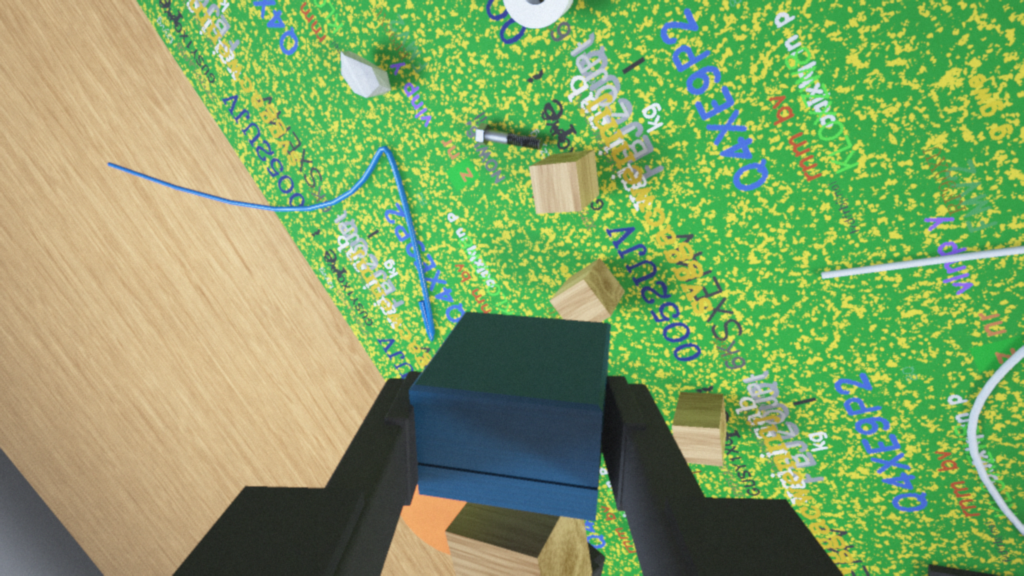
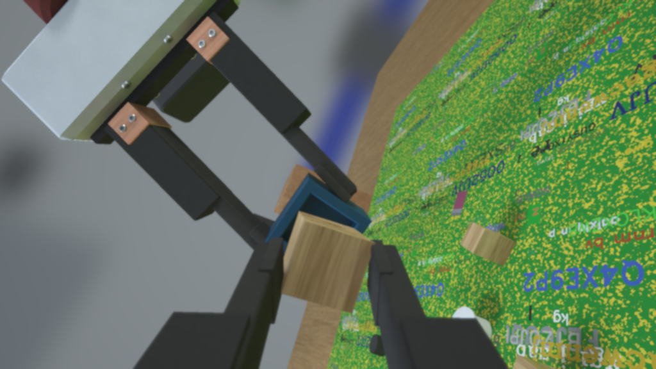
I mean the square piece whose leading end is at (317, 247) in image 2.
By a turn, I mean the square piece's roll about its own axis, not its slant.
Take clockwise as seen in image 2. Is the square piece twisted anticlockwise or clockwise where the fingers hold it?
clockwise
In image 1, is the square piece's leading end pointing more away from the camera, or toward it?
toward
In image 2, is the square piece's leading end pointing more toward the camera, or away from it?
away
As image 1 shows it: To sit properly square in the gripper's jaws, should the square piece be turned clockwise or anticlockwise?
clockwise
